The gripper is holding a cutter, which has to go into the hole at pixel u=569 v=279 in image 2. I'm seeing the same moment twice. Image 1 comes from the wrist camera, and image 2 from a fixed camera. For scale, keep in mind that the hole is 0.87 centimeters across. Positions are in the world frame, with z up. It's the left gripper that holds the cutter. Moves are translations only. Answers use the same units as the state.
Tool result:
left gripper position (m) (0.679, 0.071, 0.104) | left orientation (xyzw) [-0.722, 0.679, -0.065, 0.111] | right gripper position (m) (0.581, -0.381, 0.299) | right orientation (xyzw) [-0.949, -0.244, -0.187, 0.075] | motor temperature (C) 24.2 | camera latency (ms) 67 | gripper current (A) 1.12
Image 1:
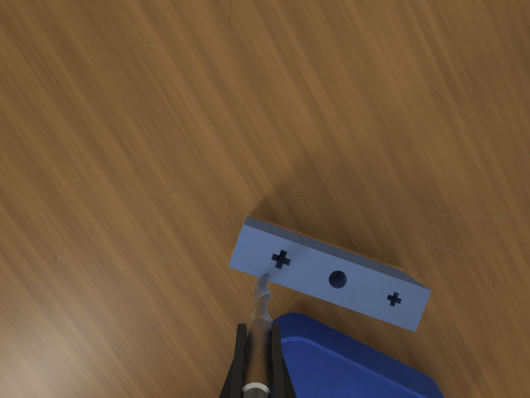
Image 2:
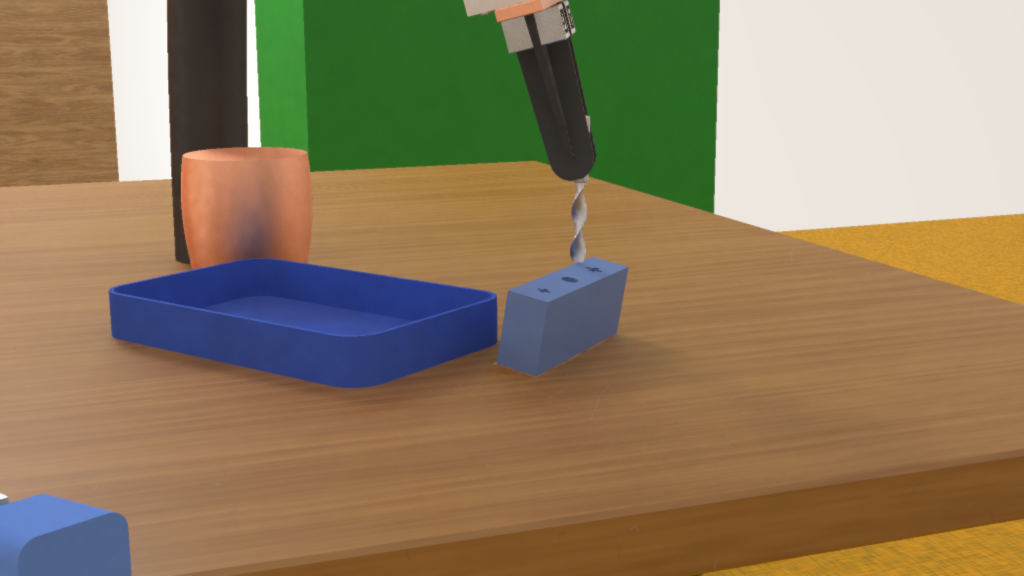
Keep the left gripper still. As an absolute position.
(0.679, 0.071, 0.104)
